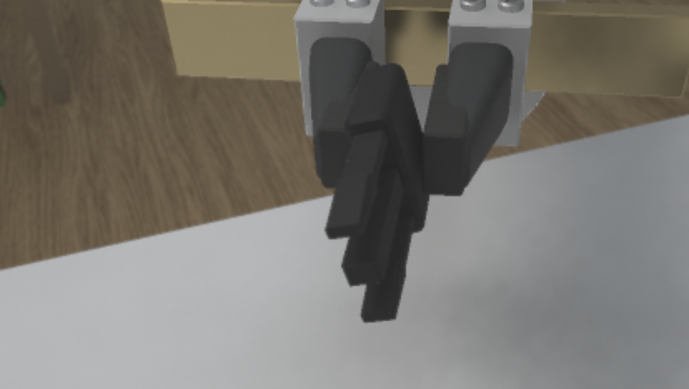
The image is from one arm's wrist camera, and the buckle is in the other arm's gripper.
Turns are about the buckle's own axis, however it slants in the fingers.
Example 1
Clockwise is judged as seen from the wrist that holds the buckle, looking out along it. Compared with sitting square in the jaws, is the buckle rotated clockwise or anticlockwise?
clockwise
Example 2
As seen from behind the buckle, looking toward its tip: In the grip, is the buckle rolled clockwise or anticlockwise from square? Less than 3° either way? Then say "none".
clockwise
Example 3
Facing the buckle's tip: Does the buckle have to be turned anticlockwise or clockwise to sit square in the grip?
clockwise
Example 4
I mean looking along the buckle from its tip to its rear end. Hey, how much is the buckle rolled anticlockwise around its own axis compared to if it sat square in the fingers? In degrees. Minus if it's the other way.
+15
